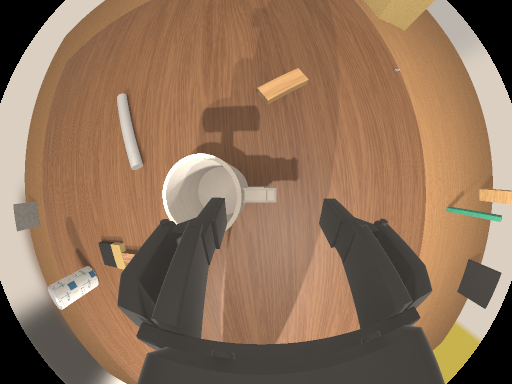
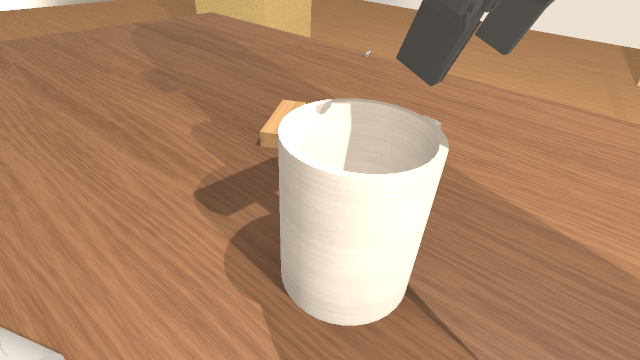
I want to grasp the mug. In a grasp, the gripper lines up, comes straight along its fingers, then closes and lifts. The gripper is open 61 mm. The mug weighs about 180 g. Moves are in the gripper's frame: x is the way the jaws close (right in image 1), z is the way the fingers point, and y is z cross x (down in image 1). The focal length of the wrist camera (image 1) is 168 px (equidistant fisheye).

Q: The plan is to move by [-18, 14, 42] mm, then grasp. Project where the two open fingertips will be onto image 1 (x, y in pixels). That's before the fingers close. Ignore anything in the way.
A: [216, 201] and [284, 202]

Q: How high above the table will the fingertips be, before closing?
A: 62 mm

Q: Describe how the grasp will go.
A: It's held firmly, and lifts cleanly.

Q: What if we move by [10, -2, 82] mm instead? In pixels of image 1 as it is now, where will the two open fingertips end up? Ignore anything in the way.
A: [249, 171] and [305, 172]

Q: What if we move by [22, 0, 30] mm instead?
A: [260, 192] and [333, 193]
